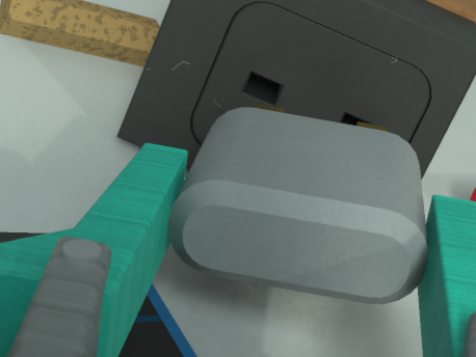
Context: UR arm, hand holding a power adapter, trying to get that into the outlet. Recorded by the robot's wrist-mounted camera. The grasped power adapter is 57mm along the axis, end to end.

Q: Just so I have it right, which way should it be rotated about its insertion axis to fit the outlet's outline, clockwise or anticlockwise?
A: Clockwise
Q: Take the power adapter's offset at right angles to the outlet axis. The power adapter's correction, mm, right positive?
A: -3 mm
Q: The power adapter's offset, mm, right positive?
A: 3 mm
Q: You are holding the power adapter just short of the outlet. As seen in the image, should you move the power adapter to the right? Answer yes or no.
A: No
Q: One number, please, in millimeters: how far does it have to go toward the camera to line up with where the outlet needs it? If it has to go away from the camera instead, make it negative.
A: +1 mm
